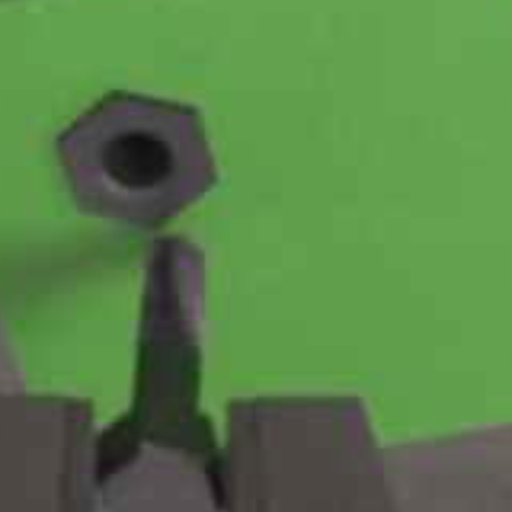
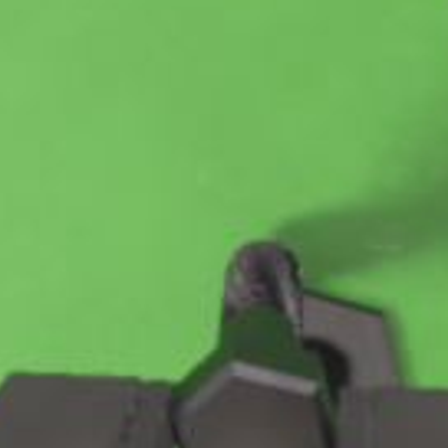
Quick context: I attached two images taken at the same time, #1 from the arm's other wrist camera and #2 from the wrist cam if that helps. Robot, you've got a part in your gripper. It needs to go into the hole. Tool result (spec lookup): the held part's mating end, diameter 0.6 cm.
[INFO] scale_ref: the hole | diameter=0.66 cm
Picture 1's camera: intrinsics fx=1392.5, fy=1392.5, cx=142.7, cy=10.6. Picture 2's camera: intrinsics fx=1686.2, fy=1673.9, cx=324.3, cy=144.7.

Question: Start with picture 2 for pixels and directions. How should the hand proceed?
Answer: Tilt the part's back end 3° to the left, pivoting on its leading end. Move the part 4.9 mm to the right and 8.9 mm further from the camera. Then push it straight in.
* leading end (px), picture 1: (176, 256)
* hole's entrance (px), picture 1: (136, 165)
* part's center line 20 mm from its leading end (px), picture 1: (165, 405)
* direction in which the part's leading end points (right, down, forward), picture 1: [0.07, -0.47, 0.88]
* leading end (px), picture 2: (263, 273)
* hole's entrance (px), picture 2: (310, 380)
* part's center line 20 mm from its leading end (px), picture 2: (257, 378)
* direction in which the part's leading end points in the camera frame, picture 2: [-0.02, -0.27, 0.96]
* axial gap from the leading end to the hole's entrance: 1.7 mm
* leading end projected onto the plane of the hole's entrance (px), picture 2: (265, 266)
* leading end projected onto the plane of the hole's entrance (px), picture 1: (175, 245)
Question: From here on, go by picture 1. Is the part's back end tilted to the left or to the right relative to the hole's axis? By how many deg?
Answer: 3° left
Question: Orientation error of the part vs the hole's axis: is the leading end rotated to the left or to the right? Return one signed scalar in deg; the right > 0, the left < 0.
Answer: 3
